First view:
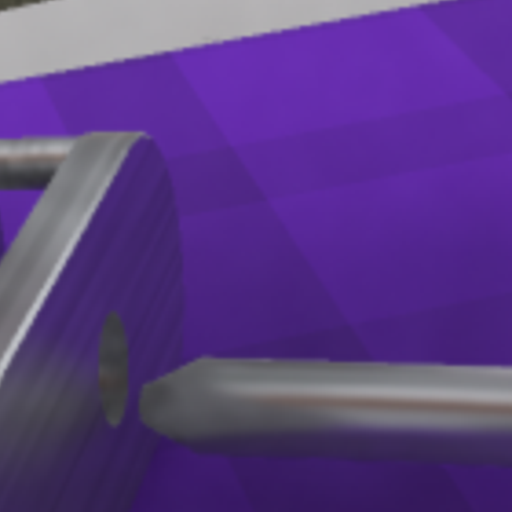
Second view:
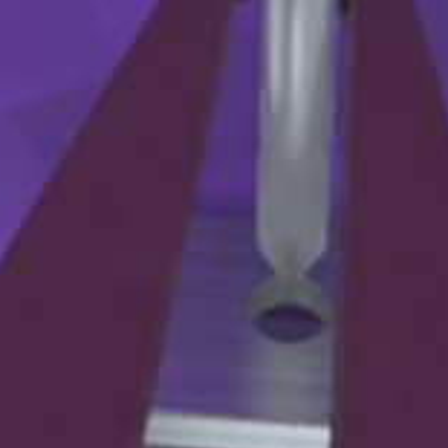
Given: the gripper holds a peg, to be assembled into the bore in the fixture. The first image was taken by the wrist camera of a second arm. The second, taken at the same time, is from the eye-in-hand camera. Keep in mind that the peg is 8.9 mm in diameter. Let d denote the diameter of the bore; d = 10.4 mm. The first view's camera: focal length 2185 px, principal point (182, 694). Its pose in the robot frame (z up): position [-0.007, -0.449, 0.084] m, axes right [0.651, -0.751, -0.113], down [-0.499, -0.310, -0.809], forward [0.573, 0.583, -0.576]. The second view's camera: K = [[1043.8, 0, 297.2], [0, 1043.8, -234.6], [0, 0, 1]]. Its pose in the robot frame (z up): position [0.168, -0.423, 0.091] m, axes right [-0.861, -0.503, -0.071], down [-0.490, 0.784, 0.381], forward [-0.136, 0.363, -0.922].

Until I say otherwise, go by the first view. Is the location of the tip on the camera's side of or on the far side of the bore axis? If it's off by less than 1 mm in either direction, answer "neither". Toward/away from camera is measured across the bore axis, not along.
far side

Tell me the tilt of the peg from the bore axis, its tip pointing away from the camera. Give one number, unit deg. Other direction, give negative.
-1

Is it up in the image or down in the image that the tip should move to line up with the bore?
up

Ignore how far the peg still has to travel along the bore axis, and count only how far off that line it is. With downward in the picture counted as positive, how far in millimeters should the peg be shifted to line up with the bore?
-3 mm

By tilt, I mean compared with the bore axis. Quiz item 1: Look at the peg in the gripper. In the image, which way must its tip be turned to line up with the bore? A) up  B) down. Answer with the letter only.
B

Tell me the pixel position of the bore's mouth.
(114, 369)

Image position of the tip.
(144, 404)

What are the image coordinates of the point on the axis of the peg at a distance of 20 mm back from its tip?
(360, 412)

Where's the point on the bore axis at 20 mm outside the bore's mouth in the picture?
(331, 367)

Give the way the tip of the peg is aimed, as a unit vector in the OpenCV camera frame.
[-0.97, -0.06, 0.21]

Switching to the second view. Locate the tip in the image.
(290, 270)

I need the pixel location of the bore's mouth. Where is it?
(288, 307)

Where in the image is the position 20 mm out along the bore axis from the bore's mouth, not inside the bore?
(291, 187)

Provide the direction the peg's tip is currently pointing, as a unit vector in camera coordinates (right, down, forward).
[-0.03, 0.94, 0.35]

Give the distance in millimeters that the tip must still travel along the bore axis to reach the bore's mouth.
2 mm

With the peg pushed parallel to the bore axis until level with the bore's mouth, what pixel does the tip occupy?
(290, 283)

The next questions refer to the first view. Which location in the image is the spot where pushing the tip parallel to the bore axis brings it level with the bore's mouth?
(119, 404)

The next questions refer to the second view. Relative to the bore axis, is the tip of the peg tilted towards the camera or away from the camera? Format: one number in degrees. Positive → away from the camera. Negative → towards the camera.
-2

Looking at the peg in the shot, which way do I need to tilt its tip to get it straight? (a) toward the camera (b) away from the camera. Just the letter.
b
